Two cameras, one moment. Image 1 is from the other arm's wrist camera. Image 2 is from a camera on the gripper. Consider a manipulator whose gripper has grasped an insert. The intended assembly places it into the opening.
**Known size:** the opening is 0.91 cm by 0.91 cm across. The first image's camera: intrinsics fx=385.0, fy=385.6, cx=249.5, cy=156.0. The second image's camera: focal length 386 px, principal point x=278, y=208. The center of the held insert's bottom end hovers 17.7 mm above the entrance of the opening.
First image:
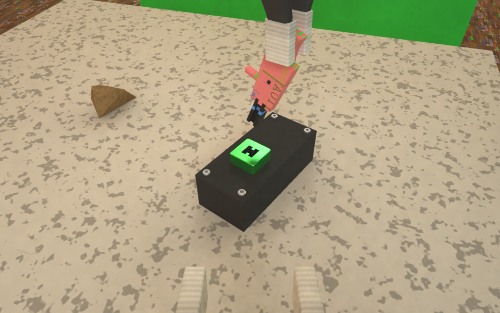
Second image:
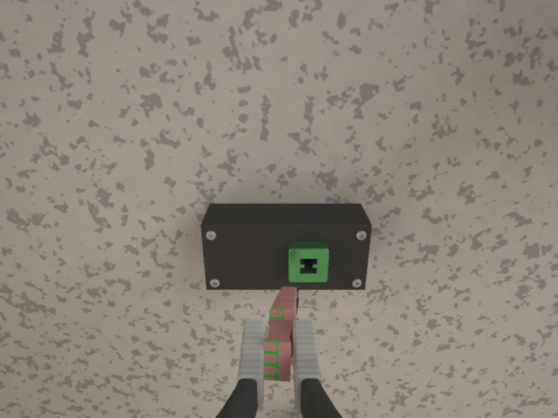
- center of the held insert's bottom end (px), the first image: x=254, y=121
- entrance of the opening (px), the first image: x=250, y=151
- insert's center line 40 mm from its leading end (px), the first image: x=274, y=75
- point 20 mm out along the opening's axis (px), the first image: x=250, y=128
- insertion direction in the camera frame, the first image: [0.00, 0.74, 0.67]
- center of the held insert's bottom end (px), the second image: x=291, y=292
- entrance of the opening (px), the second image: x=308, y=266
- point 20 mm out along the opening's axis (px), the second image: x=311, y=288
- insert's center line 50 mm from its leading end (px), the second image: x=282, y=333
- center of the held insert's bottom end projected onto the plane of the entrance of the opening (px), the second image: x=290, y=273
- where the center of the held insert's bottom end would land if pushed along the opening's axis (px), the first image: x=253, y=141
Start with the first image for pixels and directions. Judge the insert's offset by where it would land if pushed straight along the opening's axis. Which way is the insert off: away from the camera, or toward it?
away
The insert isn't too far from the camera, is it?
Yes, it is.
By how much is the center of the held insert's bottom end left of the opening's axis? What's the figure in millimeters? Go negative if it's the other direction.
-2
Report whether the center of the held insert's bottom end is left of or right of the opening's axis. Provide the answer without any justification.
right
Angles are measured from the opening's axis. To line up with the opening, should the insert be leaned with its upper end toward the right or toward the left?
Its upper end should be leaned toward the left.
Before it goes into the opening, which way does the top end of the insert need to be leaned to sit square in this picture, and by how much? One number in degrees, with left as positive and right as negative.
18°
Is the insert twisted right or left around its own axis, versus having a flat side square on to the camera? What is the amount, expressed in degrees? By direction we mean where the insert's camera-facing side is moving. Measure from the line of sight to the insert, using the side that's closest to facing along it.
Unclear from this view: somewhere between 43° left and 11° left. I'd look again from closer, or from another side.
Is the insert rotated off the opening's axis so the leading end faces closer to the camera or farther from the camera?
farther
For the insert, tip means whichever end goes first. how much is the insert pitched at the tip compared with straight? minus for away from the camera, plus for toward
-7°
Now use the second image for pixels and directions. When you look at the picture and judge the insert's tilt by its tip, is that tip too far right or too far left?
The tip is too far right.
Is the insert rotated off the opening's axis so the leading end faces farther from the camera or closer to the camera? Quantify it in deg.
farther, 19°
